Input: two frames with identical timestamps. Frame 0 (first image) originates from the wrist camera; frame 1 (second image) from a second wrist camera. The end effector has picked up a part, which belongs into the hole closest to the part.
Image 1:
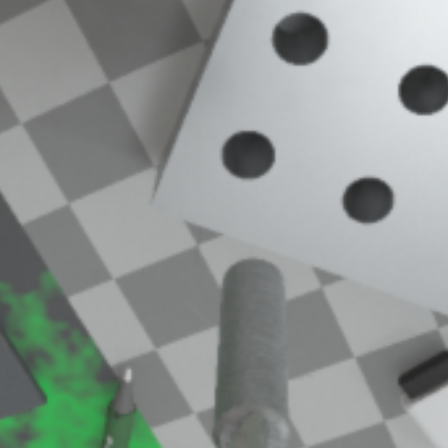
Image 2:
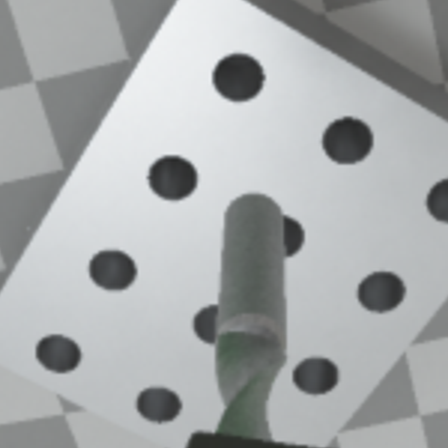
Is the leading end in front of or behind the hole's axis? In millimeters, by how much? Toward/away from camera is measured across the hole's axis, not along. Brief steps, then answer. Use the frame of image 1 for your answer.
Image 1: leading end at (253, 282), hole at (248, 155)
Image 2: leading end at (253, 216), hole at (238, 77)
Let g be the gap along the axis, d the offset away from image 1's camera, and s the offset to the right in image 1
s ≈ 1.5 mm
In image 1 it looks 20.3 mm out along the axis: 0.4 g + 0.91 d - 0.01 s = 20.3
In image 2 it looks 4.0 mm across the axis (right is positive): -0.99 d - 0.13 s = 4.0
Solving: g = 60.4 mm, d = -4.2 mm
Final answer: 4.2 mm in front
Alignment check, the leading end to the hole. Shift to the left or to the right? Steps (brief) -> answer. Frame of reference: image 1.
Leading end at (253, 282), hole at (248, 155)
Gap along the axis ≈ 60.0 mm
Pushed straight in, it lands at (255, 137)
Its miss has a component of 7.3 px to the right
Scale that way ≈ 4.75 px/mm
Offset = 7.3 / 4.75 = 1.5 mm
Final answer: Left
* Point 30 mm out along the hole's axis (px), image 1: (246, 219)
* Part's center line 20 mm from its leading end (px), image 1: (252, 353)
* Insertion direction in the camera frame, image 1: [-0.01, -0.62, 0.78]
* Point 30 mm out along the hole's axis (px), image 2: (235, 133)
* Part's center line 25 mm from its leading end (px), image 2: (252, 292)
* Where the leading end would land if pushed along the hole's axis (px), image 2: (256, 87)
